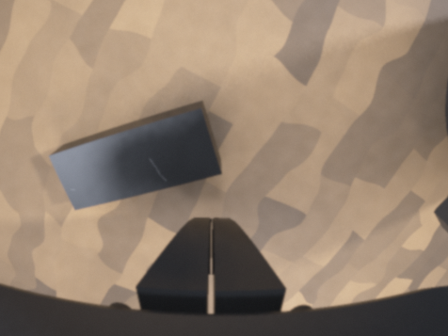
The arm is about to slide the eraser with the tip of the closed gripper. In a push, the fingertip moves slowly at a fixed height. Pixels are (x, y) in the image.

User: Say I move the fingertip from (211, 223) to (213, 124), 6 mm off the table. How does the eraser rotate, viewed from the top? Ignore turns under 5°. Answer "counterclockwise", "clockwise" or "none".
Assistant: counterclockwise

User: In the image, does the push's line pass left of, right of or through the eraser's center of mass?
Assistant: Right of it

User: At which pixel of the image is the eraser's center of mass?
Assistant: (133, 158)

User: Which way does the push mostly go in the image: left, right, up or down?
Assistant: up
